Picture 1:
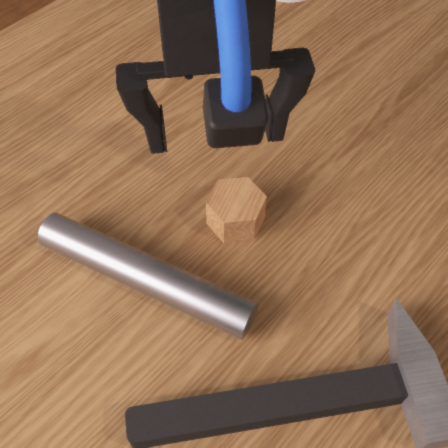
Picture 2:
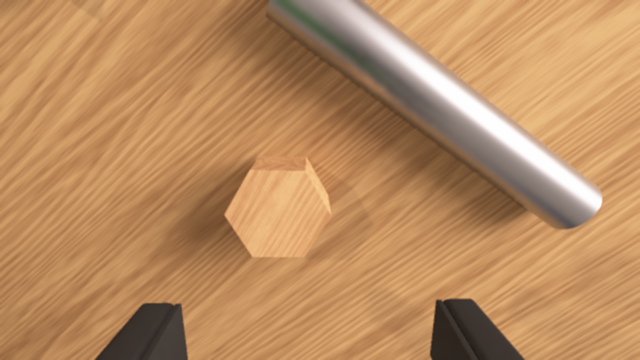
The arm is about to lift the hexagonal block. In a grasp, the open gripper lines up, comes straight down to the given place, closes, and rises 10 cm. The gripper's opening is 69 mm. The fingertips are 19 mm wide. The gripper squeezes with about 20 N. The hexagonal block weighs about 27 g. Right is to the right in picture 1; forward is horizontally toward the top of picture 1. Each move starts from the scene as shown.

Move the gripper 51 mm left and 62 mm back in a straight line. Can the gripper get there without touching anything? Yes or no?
Yes

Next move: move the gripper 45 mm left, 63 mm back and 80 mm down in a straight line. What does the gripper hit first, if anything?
The steel rod

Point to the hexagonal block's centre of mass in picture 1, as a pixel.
(236, 210)

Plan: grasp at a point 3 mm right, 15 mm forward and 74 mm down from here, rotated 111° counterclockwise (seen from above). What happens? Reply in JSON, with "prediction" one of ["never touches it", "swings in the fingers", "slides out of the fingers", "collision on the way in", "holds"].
{"prediction": "collision on the way in"}

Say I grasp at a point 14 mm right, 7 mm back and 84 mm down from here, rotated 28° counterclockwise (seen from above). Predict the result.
It's held firmly, and lifts cleanly.

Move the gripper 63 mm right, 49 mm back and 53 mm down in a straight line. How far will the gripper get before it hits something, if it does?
All the way

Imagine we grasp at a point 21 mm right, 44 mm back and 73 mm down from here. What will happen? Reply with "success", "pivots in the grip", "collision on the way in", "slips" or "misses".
misses

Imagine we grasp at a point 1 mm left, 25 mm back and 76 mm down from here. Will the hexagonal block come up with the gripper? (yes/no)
no

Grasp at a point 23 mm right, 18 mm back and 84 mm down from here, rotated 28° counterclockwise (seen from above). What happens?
It's held firmly, and lifts cleanly.
